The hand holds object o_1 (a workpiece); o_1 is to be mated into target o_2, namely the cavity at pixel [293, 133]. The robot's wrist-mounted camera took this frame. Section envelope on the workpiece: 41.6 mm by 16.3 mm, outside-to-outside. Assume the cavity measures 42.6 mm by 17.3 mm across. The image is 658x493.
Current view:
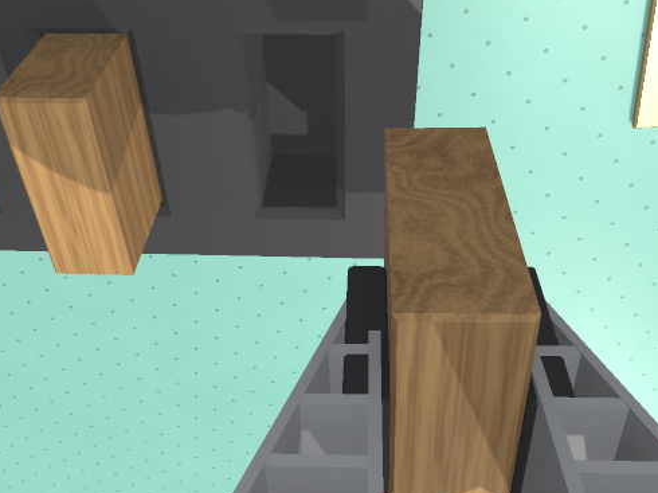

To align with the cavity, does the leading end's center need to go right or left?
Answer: Left
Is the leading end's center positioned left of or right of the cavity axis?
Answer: Right
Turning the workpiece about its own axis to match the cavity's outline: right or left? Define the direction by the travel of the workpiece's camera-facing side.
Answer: Right
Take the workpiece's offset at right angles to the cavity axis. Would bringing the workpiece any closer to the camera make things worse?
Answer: No
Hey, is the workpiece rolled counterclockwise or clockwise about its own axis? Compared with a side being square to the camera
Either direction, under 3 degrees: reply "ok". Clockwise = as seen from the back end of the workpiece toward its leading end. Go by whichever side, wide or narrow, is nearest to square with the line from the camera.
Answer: Clockwise
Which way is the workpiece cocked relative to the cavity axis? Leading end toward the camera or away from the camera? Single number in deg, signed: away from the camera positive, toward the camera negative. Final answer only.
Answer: 5
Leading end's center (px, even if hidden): (429, 229)
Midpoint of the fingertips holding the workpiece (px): (437, 314)
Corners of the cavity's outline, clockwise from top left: (243, 38), (334, 39), (336, 213), (260, 211)
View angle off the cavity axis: 33 degrees
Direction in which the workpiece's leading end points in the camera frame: [0.06, -0.56, 0.83]
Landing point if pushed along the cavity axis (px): (421, 147)
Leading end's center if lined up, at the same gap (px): (281, 213)
